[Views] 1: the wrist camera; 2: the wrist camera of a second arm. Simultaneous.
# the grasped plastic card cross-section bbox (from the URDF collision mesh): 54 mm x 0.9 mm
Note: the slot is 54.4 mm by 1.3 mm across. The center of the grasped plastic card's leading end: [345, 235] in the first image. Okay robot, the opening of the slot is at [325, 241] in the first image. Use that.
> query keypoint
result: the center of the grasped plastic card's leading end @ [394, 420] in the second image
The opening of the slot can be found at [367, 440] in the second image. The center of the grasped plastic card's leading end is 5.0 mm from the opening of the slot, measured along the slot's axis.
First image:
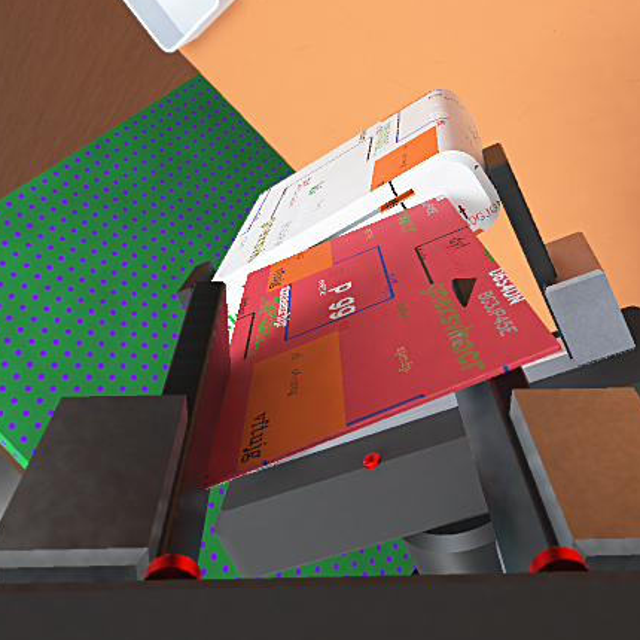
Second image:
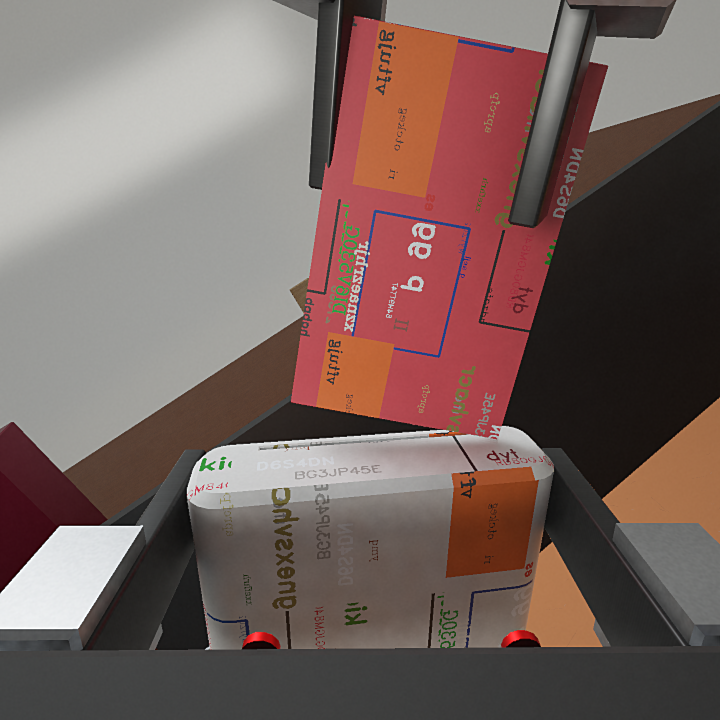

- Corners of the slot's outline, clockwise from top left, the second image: [264, 446], [463, 431], [464, 434], [263, 449]
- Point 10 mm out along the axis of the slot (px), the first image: [321, 258]
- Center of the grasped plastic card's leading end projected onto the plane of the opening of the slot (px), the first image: [347, 227]

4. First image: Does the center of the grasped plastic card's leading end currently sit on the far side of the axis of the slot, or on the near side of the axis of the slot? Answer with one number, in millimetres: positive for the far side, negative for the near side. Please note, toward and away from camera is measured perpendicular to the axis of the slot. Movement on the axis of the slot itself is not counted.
-5.4

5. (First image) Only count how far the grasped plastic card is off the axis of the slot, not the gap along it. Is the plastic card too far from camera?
No

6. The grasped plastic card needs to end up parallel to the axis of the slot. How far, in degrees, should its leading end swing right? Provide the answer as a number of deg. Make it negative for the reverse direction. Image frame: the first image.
6

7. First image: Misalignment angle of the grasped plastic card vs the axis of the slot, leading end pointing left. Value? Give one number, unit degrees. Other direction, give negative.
6
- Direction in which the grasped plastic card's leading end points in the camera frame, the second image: [-0.18, 0.94, 0.30]

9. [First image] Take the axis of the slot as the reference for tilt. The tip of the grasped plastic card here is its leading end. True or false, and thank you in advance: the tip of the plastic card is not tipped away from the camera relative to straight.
False

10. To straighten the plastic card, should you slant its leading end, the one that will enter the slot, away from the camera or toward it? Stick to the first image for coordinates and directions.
toward
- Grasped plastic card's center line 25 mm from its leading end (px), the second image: [415, 327]
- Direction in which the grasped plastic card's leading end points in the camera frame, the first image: [-0.02, -0.17, 0.98]

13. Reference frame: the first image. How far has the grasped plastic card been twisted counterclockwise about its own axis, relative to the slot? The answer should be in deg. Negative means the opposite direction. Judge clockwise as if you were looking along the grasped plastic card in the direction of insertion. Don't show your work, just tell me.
-11
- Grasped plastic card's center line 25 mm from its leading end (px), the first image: [351, 268]

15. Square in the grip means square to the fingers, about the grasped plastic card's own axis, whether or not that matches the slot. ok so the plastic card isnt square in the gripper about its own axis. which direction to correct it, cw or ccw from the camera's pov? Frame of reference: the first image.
cw
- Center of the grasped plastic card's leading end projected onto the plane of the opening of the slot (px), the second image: [393, 437]
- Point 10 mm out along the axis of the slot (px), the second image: [367, 405]

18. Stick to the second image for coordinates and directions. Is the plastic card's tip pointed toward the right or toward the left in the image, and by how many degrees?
Toward the left, 10°
